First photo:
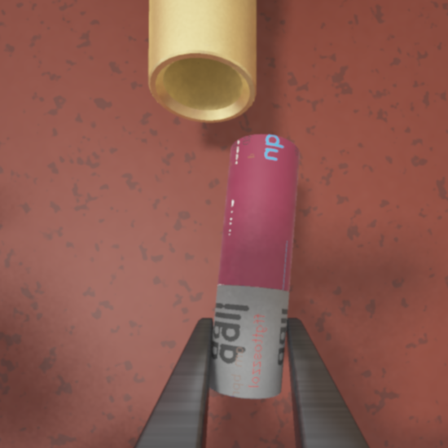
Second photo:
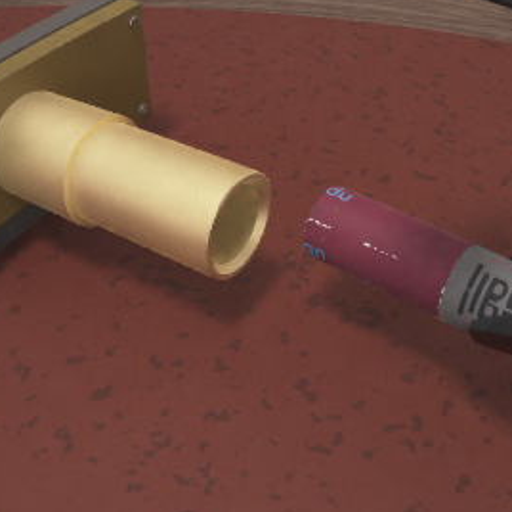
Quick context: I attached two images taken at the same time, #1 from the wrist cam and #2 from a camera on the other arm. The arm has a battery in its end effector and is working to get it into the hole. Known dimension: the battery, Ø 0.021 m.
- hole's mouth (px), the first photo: (203, 93)
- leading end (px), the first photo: (265, 152)
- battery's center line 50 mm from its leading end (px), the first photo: (250, 317)
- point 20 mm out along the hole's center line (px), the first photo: (203, 161)
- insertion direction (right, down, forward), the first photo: [0.00, -1.00, 0.03]
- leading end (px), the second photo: (325, 221)
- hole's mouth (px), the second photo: (241, 227)
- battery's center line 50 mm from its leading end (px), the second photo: (488, 296)
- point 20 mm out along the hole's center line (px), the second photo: (306, 254)
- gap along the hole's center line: 15.1 mm
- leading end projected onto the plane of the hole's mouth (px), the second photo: (279, 202)
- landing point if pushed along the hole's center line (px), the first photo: (264, 104)
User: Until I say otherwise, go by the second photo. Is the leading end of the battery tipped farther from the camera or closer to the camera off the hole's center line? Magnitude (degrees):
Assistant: farther, 5.4°
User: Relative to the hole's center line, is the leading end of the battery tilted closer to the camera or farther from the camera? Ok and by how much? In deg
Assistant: farther, 5.4°
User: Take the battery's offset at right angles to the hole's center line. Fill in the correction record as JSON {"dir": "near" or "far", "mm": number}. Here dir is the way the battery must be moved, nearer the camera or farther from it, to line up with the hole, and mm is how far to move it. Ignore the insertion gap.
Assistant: {"dir": "near", "mm": 15.9}
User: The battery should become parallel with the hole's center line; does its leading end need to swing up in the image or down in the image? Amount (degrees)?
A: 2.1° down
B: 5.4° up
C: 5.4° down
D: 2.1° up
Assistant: A
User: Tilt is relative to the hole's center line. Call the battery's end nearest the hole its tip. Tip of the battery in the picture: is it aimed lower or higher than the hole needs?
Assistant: higher
